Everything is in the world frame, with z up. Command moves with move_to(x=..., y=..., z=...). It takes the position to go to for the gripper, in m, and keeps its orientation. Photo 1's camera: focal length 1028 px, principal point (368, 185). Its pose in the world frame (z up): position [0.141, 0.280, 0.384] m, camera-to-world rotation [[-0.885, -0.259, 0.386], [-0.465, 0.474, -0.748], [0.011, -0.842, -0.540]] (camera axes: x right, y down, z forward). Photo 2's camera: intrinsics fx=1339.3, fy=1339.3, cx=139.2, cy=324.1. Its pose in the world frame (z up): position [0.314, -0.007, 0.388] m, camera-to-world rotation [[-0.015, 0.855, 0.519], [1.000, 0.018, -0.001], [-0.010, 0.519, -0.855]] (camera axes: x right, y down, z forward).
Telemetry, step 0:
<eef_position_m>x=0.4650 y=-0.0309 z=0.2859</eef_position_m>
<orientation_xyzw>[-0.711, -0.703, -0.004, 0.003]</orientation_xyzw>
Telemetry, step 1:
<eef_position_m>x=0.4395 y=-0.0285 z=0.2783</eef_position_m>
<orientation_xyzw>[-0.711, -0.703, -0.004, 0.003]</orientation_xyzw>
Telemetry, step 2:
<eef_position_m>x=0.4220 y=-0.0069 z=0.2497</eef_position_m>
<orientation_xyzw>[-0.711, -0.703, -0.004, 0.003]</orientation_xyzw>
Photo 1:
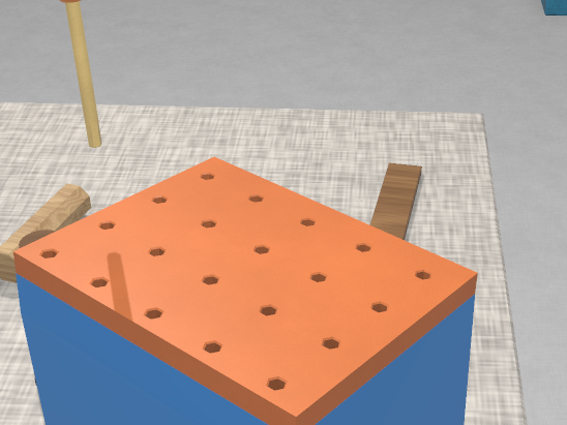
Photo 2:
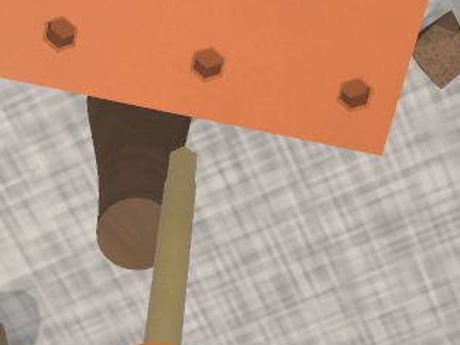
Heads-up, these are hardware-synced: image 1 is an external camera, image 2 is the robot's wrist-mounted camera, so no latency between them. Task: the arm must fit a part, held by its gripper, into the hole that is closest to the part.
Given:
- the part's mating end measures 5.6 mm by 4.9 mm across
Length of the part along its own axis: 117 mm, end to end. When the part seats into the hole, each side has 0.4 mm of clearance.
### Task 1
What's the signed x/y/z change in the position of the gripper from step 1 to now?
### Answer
x=-0.0175 y=0.0216 z=-0.0286
